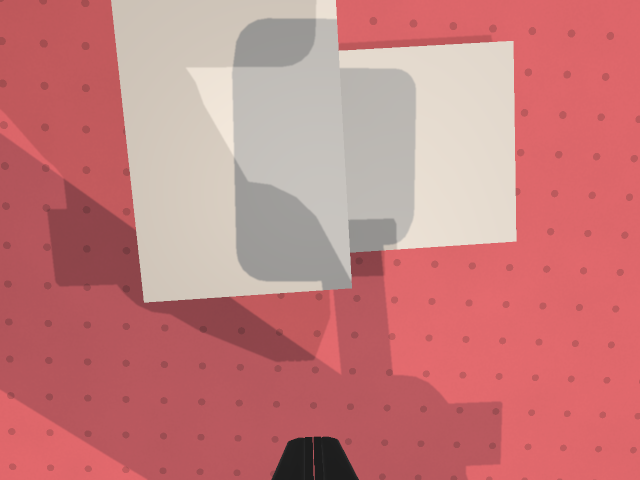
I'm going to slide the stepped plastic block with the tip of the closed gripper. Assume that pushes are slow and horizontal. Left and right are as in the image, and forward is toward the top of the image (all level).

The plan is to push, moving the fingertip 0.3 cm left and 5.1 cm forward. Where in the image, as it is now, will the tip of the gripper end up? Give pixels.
[301, 247]

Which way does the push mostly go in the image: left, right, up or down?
up

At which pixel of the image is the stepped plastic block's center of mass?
[295, 154]

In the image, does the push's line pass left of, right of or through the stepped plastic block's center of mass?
Through it

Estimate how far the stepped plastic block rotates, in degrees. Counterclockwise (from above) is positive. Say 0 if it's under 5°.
0

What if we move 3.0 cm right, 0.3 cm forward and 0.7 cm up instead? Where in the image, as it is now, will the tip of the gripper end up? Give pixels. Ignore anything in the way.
[436, 444]

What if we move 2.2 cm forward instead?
[312, 358]

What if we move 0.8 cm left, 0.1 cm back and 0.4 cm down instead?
[281, 439]

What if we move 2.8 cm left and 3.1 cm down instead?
[225, 391]

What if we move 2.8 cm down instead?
[311, 393]

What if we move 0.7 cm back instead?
[313, 467]
